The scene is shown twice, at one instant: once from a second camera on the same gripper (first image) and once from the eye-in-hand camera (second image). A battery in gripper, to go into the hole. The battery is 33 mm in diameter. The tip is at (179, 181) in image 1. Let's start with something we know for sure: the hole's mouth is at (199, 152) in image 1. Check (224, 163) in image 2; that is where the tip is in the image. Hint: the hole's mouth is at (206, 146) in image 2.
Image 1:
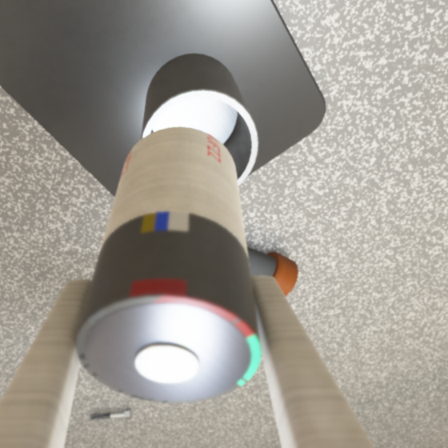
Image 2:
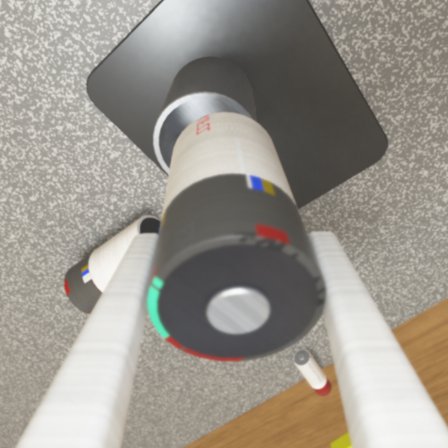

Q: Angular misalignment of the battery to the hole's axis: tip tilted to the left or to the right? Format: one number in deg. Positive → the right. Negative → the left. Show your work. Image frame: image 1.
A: Tip at (179, 181)
50 mm back along its center line: (170, 312)
If it were straight, that would be at (185, 304)
The difference has a component of 16.5 px to the left
At about 5.08 px/mm, that's 16.5 / 5.08 = 3.2 mm
Its rear end leans asin(3.2 / 50) = 4° that way, so its tip points to the right
So: +4
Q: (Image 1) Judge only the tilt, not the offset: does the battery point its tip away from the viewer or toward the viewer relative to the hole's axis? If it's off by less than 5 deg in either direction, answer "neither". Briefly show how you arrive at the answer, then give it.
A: If it were straight, the battery would be seen about 28° from end-on
It's seen about 31° from end-on
Its rear end leans 31 - 28 = 3° away from the viewer, so its tip points toward the viewer
So: neither
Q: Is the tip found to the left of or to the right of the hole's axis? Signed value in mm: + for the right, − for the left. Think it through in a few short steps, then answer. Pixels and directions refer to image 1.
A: Tip at (179, 181), hole at (199, 152)
Gap along the axis ≈ 15.8 mm
Pushed straight in, it lands at (178, 157)
Its miss has a component of 21.5 px to the left
Scale that way ≈ 3.13 px/mm
Offset = 21.5 / 3.13 = 6.9 mm
So: -6.9
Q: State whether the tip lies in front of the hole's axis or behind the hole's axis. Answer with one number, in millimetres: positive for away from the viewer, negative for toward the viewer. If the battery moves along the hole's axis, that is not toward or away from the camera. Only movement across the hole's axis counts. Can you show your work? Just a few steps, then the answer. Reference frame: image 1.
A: Image 1: tip at (179, 181), hole at (199, 152)
Image 2: tip at (224, 163), hole at (206, 146)
Let g be the gap along the axis, d the offset away from image 1's camera, and s the offset to the right in image 1
s ≈ -6.9 mm
In image 1 it looks 6.9 mm out along the axis: 0.41 g + 0.91 d + 0.06 s = 6.9
In image 2 it looks 4.5 mm out along the axis: 0.44 g - 0.86 d + 0.24 s = 4.5
Solving: g = 15.8 mm, d = 0.9 mm
So: +0.9
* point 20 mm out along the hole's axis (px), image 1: (203, 182)
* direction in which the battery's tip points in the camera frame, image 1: [0.06, -0.69, 0.72]
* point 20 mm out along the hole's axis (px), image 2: (202, 174)
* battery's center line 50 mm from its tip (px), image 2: (234, 268)
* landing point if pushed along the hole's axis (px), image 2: (225, 141)
